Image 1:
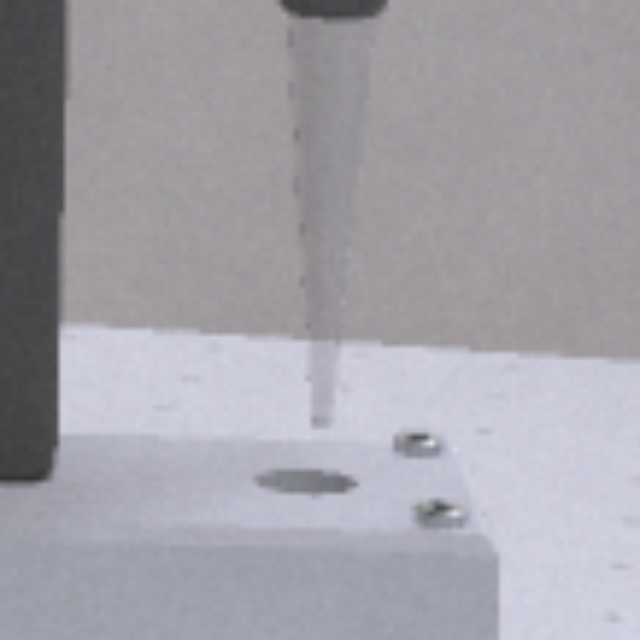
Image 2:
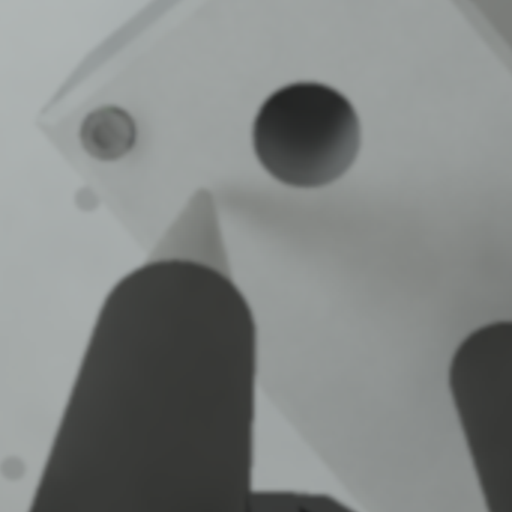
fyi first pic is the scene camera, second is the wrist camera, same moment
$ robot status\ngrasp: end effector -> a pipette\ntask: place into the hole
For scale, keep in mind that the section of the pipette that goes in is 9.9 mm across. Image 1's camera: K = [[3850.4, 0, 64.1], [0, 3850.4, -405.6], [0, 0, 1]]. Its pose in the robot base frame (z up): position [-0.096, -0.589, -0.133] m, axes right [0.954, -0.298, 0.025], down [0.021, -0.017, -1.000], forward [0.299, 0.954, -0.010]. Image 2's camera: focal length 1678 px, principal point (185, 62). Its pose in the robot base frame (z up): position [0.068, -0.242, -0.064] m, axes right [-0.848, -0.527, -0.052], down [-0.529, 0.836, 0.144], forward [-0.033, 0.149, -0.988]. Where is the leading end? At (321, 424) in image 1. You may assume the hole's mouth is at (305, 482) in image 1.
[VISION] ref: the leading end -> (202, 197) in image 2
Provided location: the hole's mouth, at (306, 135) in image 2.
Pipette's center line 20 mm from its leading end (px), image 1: (326, 236)
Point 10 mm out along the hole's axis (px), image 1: (308, 385)
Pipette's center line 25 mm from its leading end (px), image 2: (189, 264)
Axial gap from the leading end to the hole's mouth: 0.0035 m
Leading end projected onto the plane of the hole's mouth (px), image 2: (203, 190)
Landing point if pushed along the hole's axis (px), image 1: (320, 456)
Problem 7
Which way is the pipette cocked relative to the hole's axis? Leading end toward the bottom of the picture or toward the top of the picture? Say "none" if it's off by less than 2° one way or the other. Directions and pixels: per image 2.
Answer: none
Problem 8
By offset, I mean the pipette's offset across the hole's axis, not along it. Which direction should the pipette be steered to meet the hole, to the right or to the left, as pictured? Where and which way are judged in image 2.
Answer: It should be steered to the right.
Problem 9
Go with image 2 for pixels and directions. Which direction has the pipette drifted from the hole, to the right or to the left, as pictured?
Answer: It has drifted to the left.
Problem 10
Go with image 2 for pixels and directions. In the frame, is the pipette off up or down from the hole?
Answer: down
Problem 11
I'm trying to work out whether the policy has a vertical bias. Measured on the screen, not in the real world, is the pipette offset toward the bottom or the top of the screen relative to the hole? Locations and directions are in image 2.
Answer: Bottom
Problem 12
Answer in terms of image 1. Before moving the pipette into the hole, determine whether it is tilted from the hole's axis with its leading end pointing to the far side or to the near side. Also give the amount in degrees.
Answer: 0°
